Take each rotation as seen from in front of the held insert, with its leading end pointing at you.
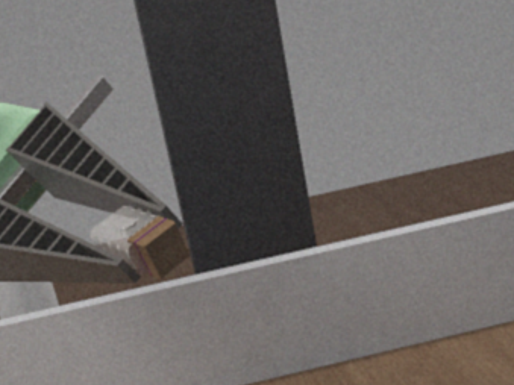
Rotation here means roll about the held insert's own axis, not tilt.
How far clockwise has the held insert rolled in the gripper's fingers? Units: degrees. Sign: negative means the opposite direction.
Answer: 16
